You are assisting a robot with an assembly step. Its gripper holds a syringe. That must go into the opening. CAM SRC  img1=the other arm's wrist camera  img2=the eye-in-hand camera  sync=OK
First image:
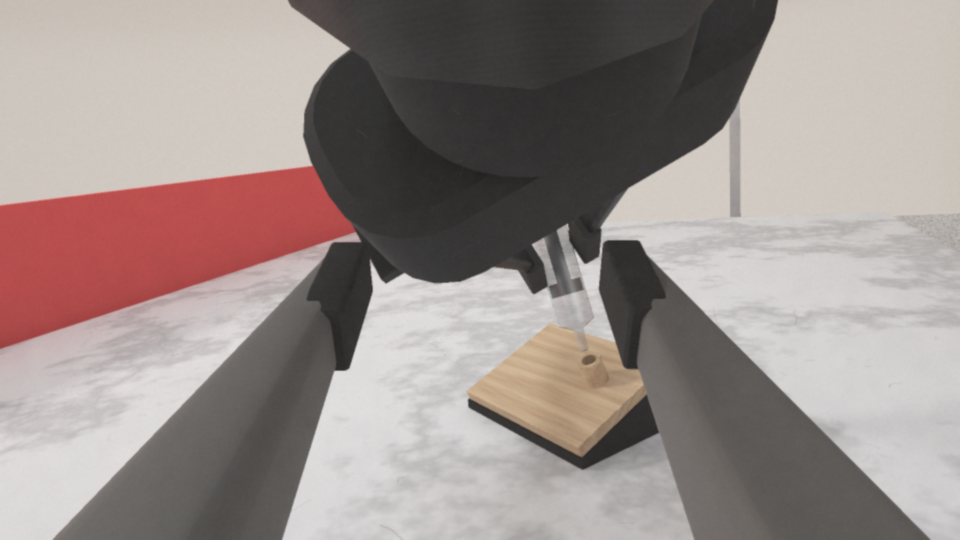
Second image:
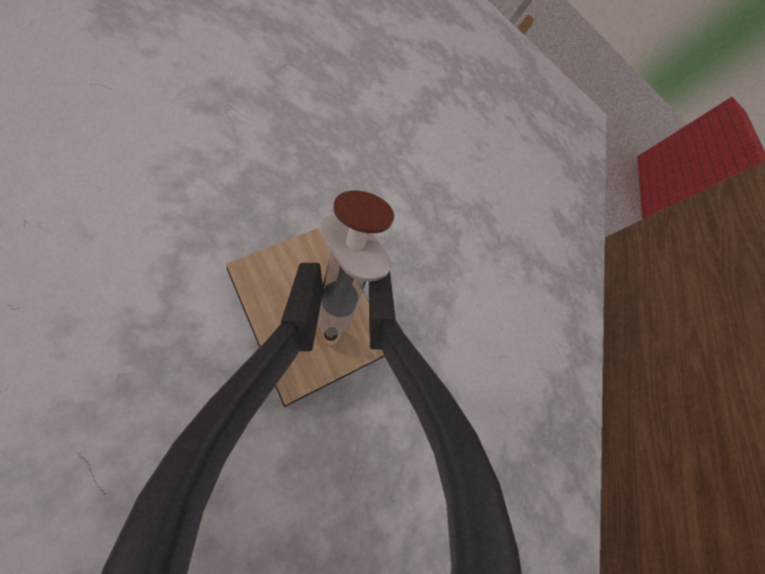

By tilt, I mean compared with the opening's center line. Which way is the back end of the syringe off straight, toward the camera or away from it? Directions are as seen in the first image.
Away from the camera, by 28°.
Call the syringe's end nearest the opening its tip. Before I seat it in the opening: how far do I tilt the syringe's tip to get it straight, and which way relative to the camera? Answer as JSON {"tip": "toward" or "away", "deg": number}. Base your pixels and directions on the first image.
{"tip": "away", "deg": 28}
